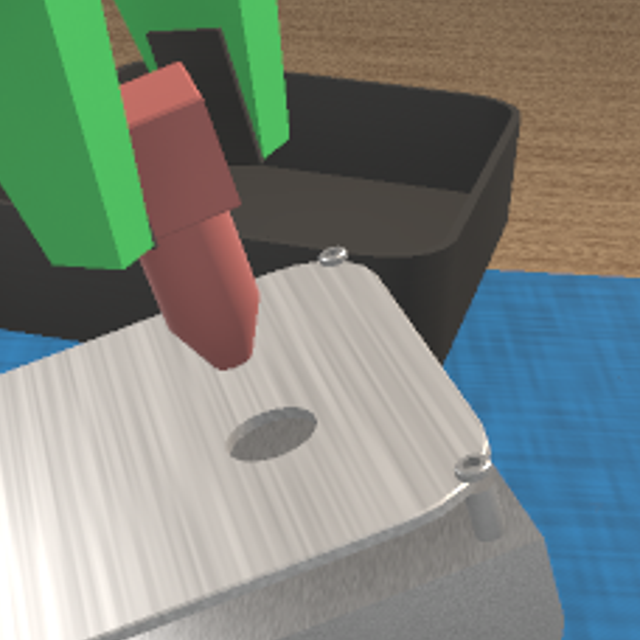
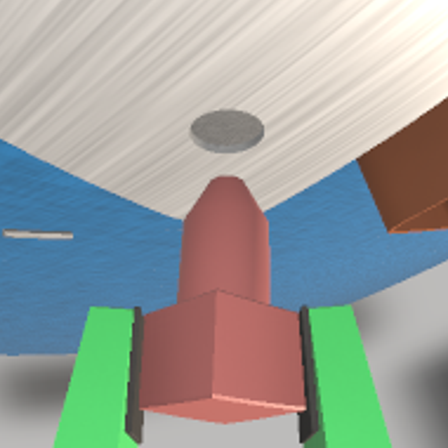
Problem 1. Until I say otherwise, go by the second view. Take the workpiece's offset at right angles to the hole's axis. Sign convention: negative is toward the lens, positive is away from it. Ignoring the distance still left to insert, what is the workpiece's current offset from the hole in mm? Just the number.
-2

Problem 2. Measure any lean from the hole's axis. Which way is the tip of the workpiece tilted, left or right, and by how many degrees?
Right, 2 degrees

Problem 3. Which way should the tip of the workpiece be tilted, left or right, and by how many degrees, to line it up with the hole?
Left, 2 degrees
